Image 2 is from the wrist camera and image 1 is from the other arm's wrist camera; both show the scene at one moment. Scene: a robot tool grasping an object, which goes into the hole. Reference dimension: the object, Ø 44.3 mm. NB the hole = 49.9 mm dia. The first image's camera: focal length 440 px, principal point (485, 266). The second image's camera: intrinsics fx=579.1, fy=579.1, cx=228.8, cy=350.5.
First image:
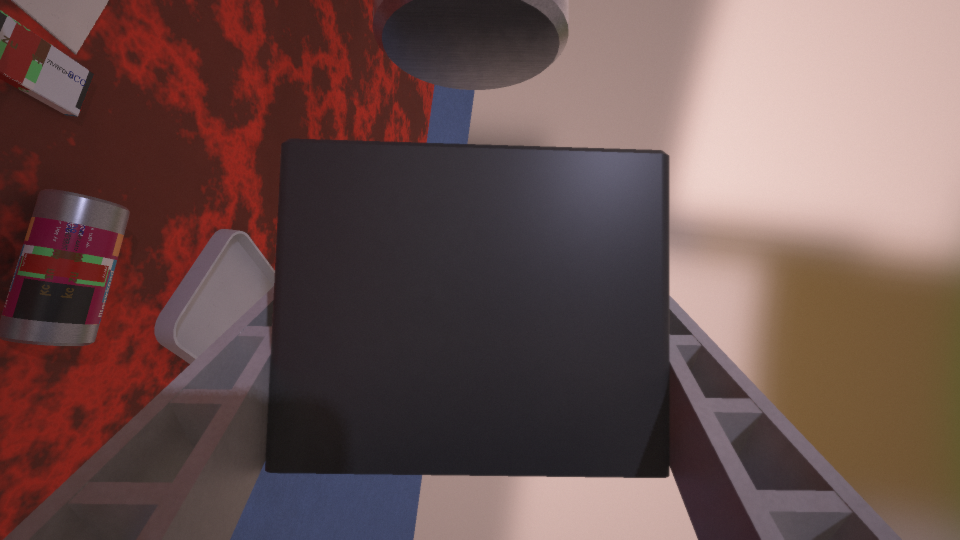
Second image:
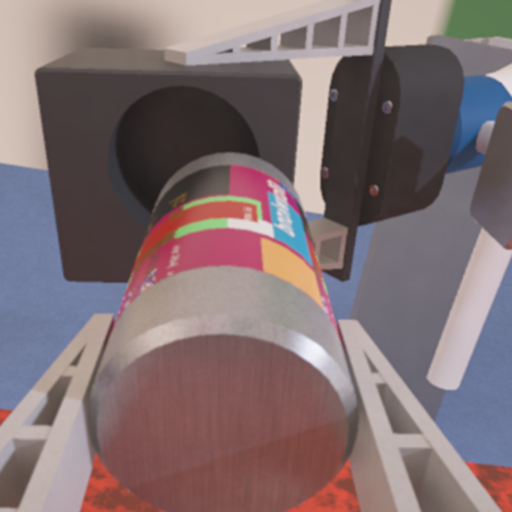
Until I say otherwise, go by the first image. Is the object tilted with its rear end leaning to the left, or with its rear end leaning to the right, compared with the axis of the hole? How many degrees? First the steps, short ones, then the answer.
Leading end at (471, 49)
10 mm back along its center line: (471, 8)
If it were straight, that would be at (472, 8)
The difference has a component of 0.5 px to the left
At about 4.31 px/mm, that's 0.5 / 4.31 = 0.1 mm
Its rear end leans asin(0.1 / 10) = 1° that way, so its leading end points to the right
So: Left, 1°
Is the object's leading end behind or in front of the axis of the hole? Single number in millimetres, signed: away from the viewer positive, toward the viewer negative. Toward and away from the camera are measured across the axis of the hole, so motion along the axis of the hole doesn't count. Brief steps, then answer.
The first image: leading end at (471, 49), hole at (502, 190)
The second image: leading end at (229, 228), hole at (184, 168)
Let g be the gap along the axis, d the offset away from the first image's camera, and s the offset to the right in the first image
s ≈ -8.4 mm
In the first image it looks 31.8 mm out along the axis: 0.97 g - 0.23 d - 0.01 s = 31.8
In the second image it looks 16.9 mm across the axis (right is positive): -0.97 d - 0.25 s = 16.9
Solving: g = 29.1 mm, d = -15.3 mm
So: -15.3
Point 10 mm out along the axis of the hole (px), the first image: (503, 152)
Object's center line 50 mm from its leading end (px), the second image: (226, 313)
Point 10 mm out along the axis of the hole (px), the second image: (181, 177)
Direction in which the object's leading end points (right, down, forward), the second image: [0.01, -0.55, 0.83]
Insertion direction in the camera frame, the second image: [0.01, -0.54, 0.84]
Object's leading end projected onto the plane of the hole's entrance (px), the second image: (229, 196)
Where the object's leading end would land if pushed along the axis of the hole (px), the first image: (468, 173)
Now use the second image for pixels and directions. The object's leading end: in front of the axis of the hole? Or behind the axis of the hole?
Behind
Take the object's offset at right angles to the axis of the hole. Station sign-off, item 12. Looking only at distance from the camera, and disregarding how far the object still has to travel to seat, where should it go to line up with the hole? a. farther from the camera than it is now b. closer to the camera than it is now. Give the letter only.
b
